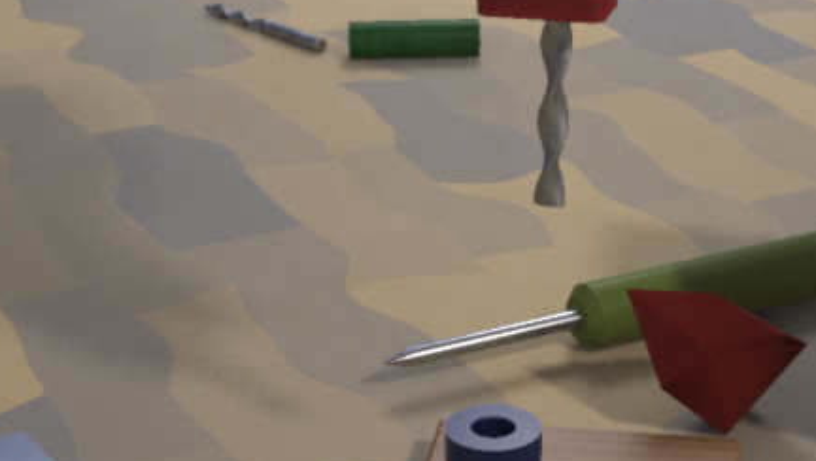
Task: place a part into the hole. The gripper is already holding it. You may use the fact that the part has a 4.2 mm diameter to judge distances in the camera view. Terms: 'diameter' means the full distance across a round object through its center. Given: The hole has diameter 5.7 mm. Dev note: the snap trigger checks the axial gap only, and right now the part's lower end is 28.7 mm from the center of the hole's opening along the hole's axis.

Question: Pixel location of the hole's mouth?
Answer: (493, 427)

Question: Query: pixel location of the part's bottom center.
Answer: (549, 204)

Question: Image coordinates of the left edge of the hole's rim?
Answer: (472, 426)

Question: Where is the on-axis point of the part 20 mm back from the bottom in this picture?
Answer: (555, 58)

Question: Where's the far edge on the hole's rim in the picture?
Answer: (493, 417)

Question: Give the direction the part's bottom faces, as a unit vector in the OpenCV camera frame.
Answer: [-0.02, 0.94, 0.35]

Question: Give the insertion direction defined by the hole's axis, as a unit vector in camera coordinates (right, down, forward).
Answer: [0.01, 0.92, 0.40]

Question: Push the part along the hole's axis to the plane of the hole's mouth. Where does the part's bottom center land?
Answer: (546, 395)

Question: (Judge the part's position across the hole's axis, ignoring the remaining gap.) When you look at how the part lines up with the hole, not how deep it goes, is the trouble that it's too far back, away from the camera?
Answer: Yes

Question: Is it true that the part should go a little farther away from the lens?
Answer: No

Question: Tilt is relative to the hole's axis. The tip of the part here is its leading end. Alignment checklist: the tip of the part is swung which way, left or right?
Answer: left

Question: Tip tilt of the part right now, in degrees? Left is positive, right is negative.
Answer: +2°

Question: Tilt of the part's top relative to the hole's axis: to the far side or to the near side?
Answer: far side

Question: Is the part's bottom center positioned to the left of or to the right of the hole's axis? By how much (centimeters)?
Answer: right, 0.7 cm

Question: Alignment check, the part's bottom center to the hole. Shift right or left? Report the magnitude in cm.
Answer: left, 0.7 cm
